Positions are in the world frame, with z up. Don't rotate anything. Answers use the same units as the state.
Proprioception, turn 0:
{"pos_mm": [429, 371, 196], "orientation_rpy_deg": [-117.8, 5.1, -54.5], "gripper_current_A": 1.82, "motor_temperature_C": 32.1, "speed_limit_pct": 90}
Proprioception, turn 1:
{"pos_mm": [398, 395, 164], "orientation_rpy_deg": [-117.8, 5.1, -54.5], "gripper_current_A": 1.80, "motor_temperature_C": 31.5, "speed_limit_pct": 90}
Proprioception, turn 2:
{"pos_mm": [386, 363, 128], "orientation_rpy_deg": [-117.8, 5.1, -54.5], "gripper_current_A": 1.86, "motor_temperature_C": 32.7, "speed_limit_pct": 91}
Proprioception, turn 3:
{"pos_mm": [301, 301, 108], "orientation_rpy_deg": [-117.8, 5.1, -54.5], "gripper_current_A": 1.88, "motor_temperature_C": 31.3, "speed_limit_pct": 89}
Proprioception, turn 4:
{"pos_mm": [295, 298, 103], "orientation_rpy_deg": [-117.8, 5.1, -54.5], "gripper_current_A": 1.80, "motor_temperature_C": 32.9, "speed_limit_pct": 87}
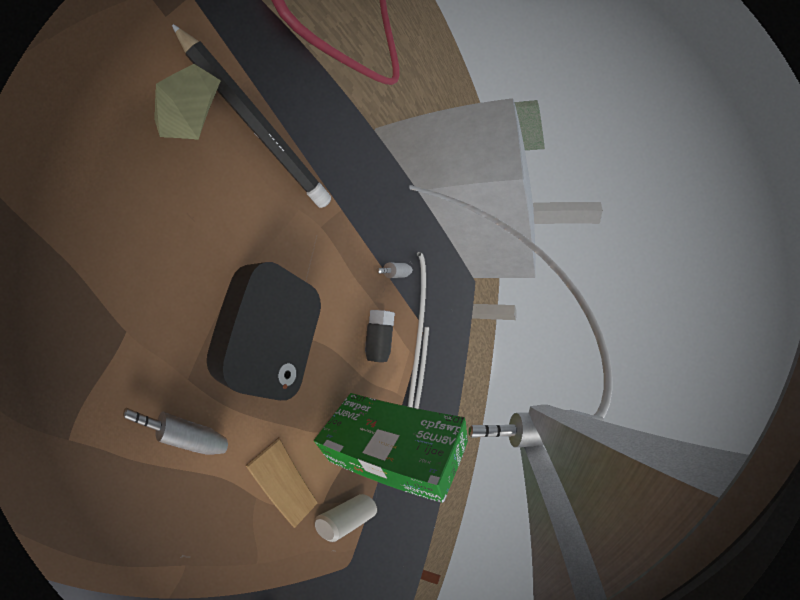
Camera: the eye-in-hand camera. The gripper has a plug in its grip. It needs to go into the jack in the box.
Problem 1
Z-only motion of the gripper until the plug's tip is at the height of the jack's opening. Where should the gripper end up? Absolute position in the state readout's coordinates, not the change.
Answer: [295, 298, 32]

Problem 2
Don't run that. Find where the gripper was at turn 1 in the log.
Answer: [398, 395, 164]

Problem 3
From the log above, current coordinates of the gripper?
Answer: [295, 298, 103]

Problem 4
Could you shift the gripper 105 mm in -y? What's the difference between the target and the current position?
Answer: [0, -105, 0]
